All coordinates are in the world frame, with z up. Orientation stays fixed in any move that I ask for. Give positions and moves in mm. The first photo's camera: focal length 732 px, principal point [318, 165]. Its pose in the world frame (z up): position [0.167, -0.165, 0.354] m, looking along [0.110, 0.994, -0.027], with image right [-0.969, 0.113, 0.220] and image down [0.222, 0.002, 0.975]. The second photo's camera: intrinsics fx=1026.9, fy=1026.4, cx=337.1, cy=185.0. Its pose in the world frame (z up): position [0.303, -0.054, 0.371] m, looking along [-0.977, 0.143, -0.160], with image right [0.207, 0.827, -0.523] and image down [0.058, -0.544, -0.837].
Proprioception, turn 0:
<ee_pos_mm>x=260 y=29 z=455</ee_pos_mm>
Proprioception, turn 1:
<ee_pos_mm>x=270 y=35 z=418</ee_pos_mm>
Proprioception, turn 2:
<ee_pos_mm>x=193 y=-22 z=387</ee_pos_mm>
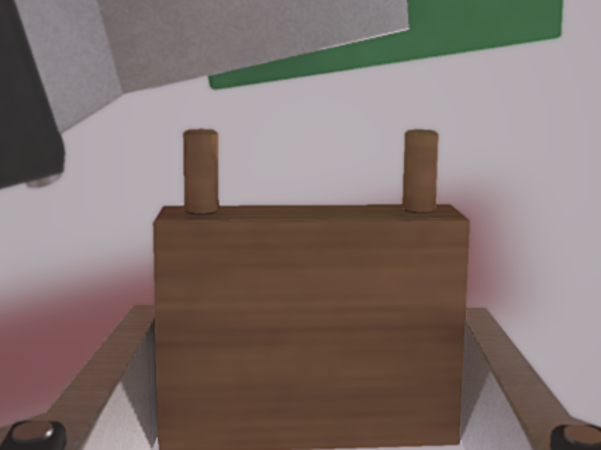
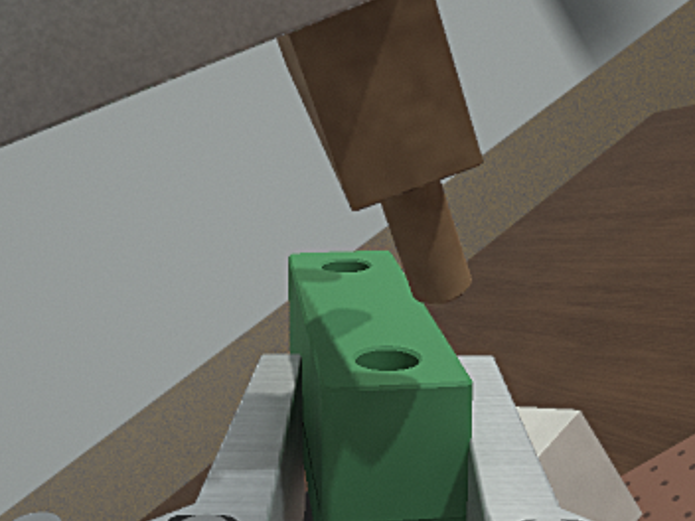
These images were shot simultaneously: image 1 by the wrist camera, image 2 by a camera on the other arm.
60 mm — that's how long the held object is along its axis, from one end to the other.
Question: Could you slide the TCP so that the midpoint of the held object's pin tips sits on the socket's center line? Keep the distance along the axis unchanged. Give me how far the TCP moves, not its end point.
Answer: x=-13 y=-1 z=2
